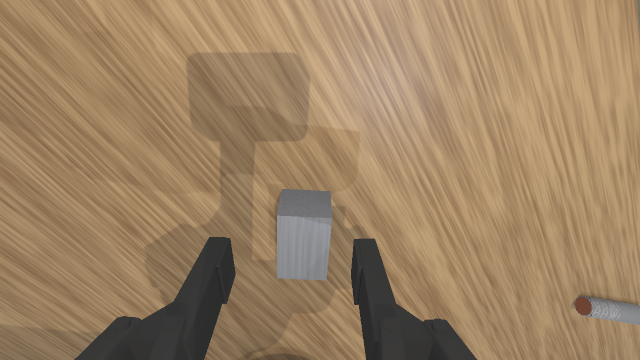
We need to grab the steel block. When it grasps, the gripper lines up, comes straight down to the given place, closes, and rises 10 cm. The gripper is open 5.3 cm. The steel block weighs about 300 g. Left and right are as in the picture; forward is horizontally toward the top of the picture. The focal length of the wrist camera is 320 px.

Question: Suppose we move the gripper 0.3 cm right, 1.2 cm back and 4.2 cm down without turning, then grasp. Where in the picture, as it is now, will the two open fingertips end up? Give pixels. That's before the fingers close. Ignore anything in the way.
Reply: (257, 221) and (349, 222)

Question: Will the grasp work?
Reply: Yes.

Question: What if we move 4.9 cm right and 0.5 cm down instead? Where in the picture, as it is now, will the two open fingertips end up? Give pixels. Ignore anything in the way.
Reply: (342, 248) and (457, 249)

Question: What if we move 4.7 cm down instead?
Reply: (252, 199) and (344, 200)

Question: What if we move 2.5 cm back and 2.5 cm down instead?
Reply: (249, 258) and (345, 259)

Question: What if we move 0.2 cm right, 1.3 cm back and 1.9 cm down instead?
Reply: (248, 250) and (351, 251)

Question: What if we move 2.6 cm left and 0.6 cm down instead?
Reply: (180, 247) and (295, 248)

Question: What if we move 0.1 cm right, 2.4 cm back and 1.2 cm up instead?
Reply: (237, 315) and (354, 316)

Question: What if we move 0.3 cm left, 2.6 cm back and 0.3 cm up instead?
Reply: (232, 303) and (343, 304)

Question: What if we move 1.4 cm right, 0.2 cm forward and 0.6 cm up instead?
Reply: (262, 263) and (386, 264)
